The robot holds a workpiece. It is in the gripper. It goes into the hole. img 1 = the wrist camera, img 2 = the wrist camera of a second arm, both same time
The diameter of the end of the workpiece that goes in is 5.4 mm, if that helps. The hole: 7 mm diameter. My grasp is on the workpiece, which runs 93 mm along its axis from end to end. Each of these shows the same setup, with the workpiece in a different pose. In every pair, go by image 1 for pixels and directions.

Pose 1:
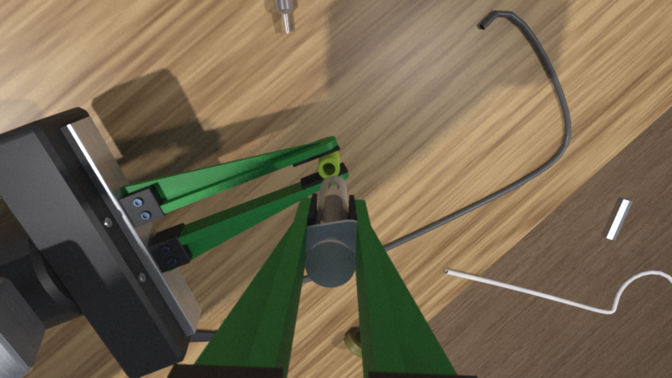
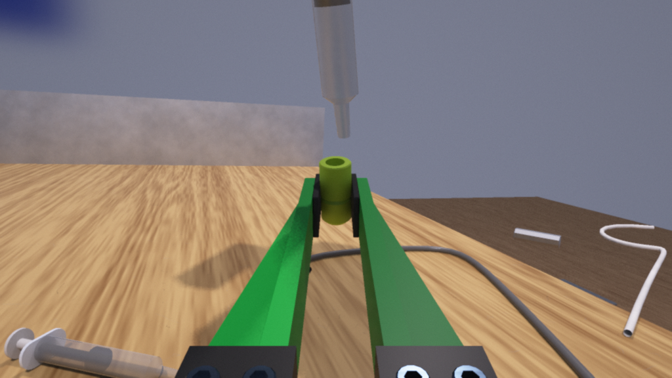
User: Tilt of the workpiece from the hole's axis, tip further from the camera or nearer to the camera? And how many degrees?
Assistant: 4 deg further
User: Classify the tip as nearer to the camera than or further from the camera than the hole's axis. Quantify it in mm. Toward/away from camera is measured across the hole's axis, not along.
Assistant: 3 mm further

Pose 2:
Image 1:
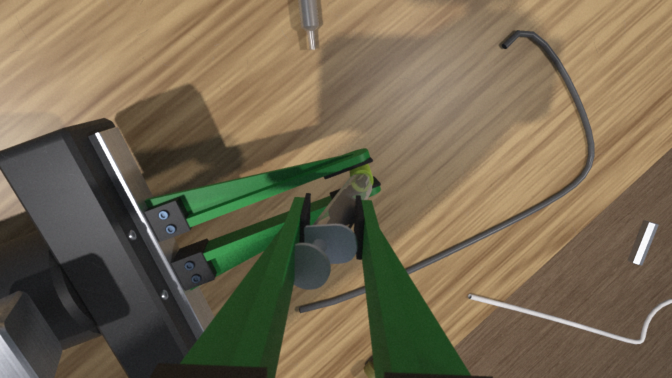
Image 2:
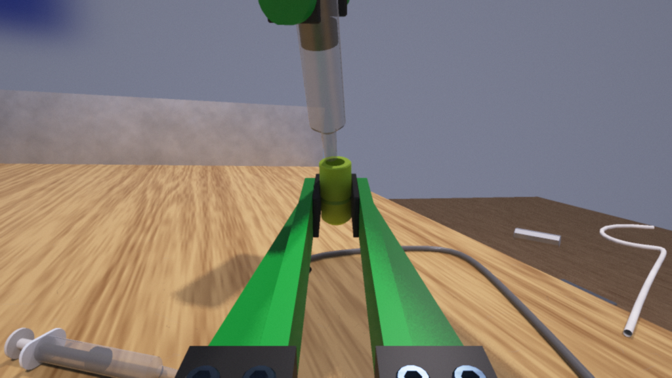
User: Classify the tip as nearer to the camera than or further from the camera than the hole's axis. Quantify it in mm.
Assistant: 2 mm nearer

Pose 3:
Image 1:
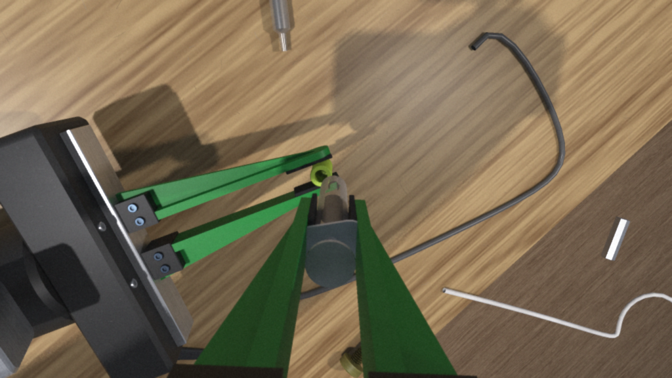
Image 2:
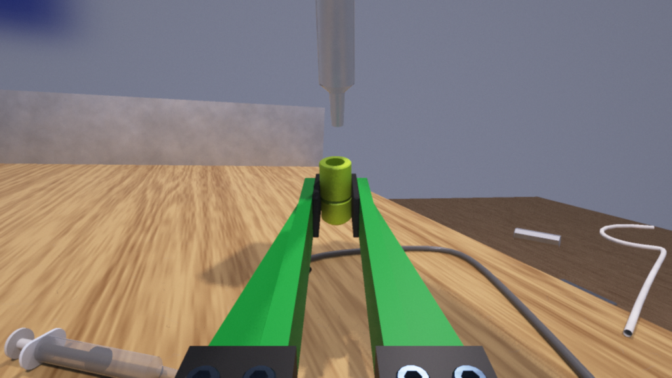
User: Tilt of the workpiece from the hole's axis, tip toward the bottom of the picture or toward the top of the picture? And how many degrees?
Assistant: 0 deg
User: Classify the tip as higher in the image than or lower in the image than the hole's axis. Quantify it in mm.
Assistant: 1 mm higher
